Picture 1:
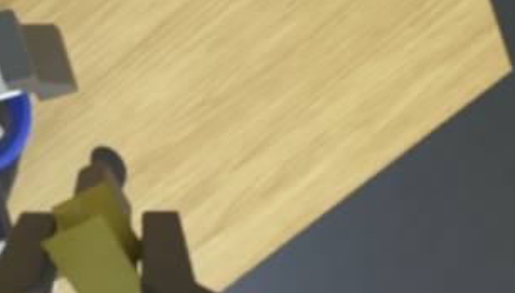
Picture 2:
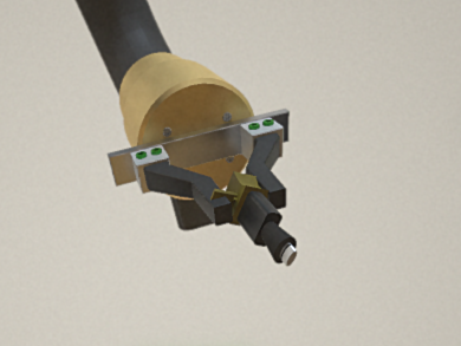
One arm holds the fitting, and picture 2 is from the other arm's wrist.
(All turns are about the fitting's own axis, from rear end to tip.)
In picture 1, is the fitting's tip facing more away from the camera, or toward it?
Away

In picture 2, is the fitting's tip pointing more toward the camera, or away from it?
Toward

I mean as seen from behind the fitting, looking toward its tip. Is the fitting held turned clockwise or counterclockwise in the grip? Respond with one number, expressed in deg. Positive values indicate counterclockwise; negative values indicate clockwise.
+27

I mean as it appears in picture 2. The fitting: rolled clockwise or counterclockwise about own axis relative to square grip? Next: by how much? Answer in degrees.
27° clockwise

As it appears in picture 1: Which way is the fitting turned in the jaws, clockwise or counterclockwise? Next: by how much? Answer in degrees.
27° counterclockwise

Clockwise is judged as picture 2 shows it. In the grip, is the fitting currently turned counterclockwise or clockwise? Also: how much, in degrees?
27° clockwise
